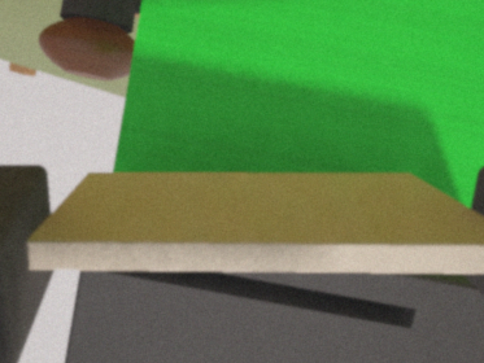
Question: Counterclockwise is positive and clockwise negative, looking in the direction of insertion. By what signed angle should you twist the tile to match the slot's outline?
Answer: -11°
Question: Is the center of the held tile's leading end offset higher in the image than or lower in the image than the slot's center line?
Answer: Higher
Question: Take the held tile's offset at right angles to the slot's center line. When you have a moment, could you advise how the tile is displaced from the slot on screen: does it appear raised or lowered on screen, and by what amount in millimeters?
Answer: Raised, 23 mm
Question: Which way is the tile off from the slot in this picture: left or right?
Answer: left
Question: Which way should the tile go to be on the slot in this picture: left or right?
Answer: right
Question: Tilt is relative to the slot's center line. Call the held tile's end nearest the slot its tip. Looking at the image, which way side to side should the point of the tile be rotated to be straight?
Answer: Left
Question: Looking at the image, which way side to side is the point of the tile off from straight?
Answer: Right
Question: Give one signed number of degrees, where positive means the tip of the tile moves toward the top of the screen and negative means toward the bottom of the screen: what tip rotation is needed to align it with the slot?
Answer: -9
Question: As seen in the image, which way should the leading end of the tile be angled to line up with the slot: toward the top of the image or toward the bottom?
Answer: bottom
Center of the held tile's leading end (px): (247, 182)
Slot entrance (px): (262, 290)
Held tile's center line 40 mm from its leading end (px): (267, 239)
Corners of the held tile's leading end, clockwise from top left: (89, 172), (409, 173), (407, 192), (89, 191)
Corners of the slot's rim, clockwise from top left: (111, 252), (416, 309), (411, 328), (108, 272)
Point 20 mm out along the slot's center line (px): (276, 315)
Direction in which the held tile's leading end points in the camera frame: [0.04, -0.28, 0.96]
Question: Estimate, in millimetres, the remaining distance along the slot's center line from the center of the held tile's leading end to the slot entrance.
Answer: Can't tell exactly from nearly end-on: roughly 0 to 6 mm. A side view would help.
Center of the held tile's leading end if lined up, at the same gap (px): (263, 292)
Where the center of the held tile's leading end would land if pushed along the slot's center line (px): (247, 181)
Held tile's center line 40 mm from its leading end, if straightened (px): (276, 195)
